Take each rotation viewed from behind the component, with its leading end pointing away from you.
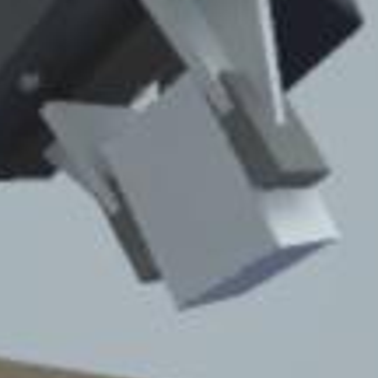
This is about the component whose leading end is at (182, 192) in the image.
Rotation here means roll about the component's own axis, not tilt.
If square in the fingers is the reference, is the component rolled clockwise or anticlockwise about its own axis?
Anticlockwise

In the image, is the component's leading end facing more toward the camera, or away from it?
Toward
